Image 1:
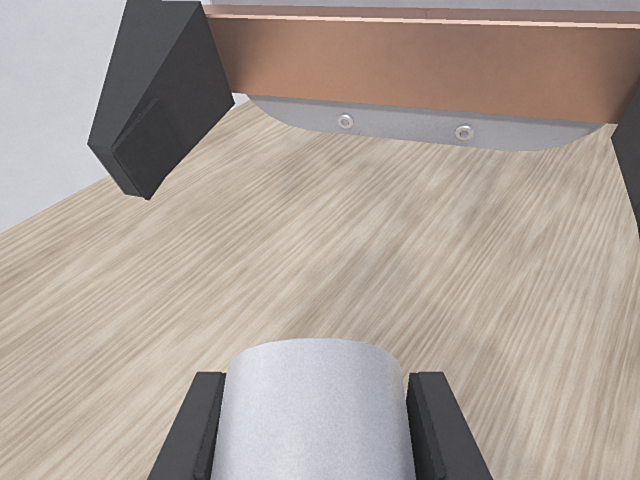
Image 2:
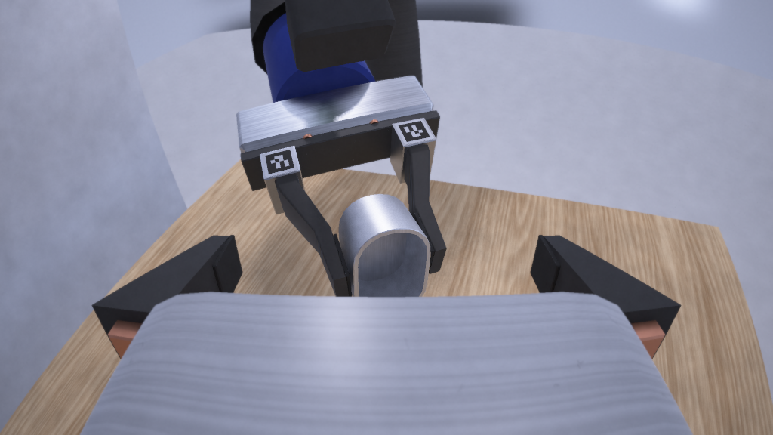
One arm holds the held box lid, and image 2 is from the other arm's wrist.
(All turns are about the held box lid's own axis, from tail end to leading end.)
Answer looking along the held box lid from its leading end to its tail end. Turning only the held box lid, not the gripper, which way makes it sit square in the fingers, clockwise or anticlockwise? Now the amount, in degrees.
anticlockwise, 7°

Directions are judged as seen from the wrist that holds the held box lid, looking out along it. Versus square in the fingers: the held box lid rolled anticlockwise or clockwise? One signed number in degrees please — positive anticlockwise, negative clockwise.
7

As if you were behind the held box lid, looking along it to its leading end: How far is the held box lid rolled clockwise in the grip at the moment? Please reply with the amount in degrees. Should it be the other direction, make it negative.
-7

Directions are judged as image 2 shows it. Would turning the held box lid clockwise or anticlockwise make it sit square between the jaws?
anticlockwise
